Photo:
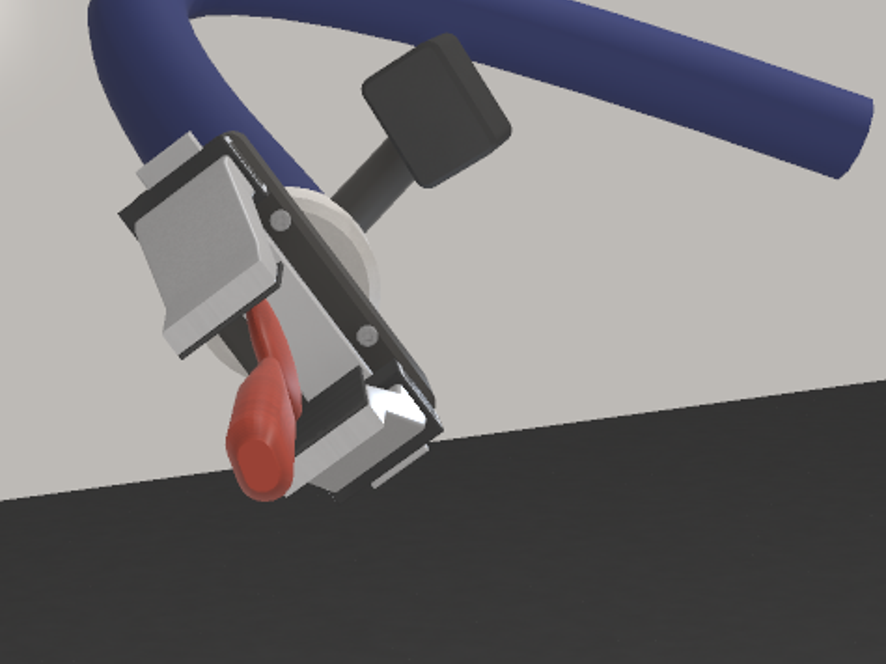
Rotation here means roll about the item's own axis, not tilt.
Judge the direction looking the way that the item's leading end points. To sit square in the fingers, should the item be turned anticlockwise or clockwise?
clockwise

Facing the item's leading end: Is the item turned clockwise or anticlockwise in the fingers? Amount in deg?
16° clockwise

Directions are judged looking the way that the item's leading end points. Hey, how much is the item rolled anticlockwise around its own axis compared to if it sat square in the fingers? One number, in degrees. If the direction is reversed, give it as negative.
+16
